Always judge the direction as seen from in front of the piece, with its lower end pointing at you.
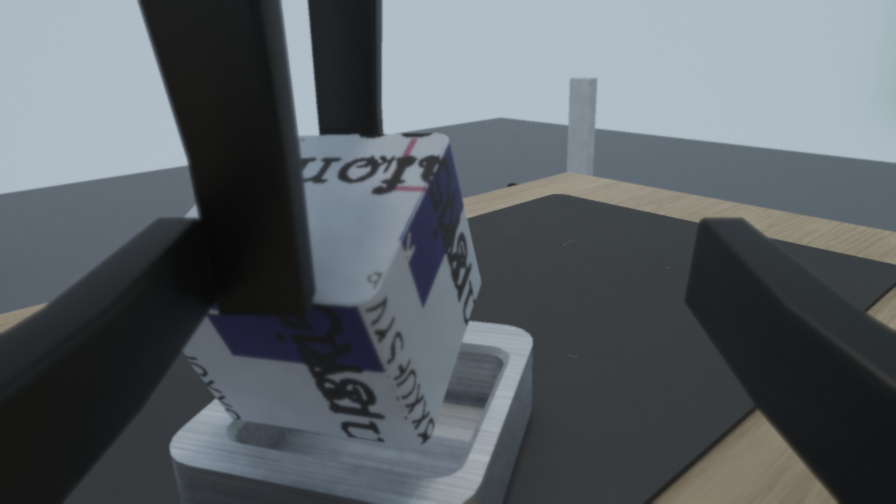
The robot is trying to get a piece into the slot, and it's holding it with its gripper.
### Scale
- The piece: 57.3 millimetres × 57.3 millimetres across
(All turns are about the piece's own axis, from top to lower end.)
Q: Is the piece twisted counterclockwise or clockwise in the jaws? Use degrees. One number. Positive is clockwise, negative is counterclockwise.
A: -14
